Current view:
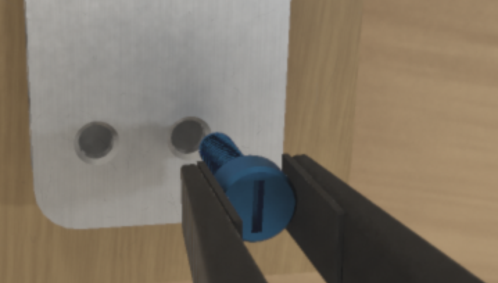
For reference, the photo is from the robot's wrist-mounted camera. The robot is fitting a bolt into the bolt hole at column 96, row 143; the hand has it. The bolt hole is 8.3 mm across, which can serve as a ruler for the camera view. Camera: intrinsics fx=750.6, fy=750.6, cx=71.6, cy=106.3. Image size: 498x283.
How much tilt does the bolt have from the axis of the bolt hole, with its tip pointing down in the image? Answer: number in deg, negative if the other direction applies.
-1

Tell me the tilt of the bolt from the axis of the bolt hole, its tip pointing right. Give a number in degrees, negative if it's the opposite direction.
2

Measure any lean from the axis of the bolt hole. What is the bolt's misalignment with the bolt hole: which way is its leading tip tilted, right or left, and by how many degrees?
Right, 2 degrees

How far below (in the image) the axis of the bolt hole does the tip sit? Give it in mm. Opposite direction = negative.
-1.0

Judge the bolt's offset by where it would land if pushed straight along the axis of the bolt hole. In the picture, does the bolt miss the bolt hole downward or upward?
It misses upward in the picture.
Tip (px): [215, 148]
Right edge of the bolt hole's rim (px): [114, 142]
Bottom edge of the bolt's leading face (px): [214, 164]
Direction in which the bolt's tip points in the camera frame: [-0.06, -0.29, 0.96]
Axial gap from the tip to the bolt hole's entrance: 8.8 mm
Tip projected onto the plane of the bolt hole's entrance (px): [205, 136]
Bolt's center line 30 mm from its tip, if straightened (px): [260, 199]
